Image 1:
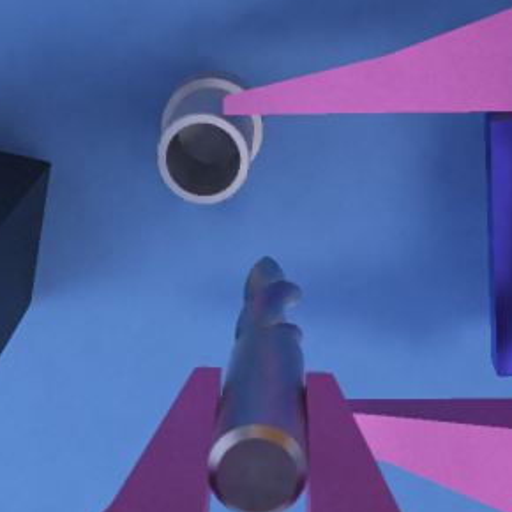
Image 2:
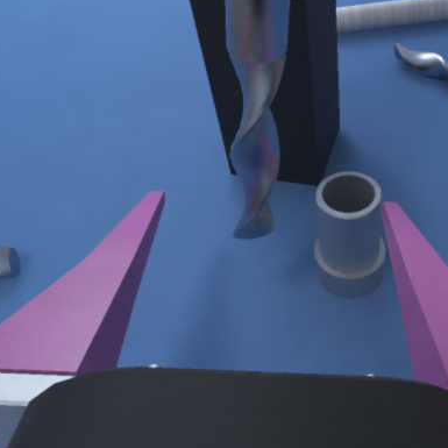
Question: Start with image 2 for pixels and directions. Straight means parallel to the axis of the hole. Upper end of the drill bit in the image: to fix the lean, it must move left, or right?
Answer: left
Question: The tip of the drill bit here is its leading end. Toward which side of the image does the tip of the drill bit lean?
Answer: Left
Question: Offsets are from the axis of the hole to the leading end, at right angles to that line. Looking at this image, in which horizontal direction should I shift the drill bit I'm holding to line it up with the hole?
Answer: To the right.
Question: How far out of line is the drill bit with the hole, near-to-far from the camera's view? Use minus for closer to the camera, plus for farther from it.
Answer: -11.8 mm
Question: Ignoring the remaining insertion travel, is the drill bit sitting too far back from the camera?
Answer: No.
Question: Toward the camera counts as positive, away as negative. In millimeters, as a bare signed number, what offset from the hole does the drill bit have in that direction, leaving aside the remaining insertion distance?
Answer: 11.8
